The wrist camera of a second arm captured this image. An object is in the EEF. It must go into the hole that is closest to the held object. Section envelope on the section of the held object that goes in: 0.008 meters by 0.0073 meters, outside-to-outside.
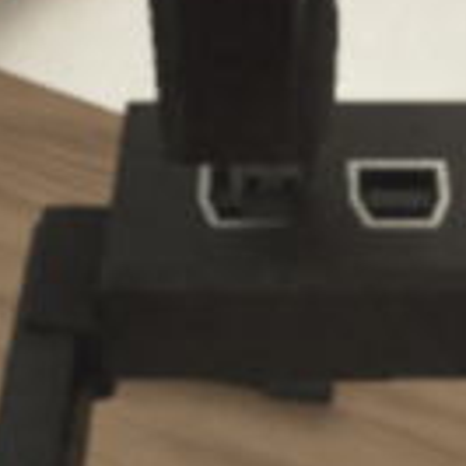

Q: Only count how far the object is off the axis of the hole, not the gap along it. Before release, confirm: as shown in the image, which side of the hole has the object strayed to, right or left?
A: Right

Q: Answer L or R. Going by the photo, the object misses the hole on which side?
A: R
